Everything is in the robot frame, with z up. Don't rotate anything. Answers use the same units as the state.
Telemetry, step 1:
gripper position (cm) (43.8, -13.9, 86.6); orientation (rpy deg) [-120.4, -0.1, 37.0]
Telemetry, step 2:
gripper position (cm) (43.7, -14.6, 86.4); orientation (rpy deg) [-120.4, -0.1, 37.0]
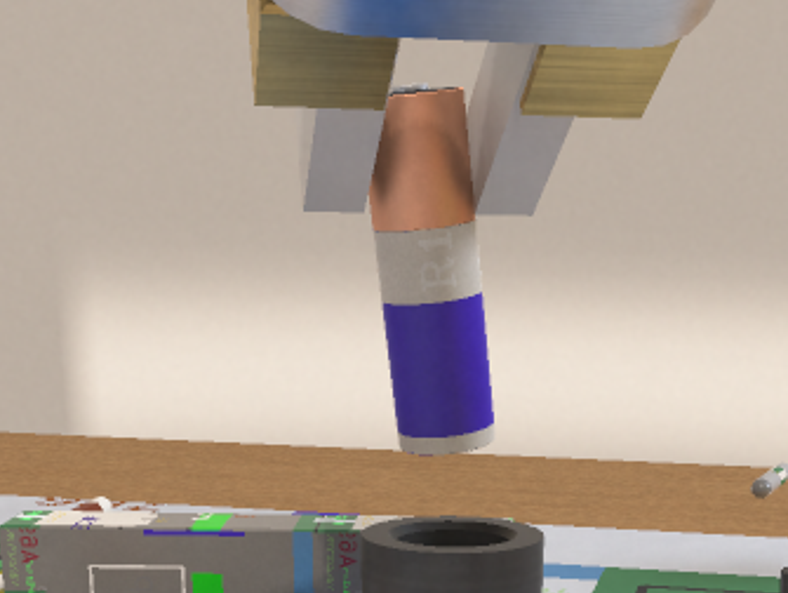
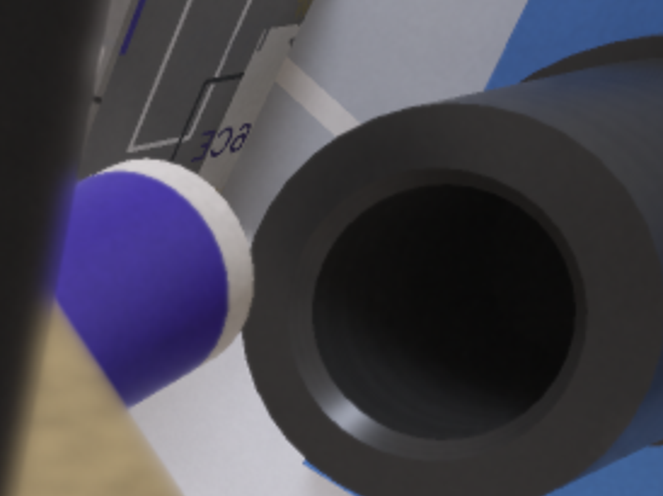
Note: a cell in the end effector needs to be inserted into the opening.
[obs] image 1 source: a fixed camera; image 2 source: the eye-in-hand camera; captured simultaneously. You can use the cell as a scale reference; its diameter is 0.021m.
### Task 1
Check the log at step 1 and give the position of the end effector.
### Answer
(43.8, -13.9, 86.6)

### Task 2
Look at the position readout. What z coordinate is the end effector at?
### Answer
86.4
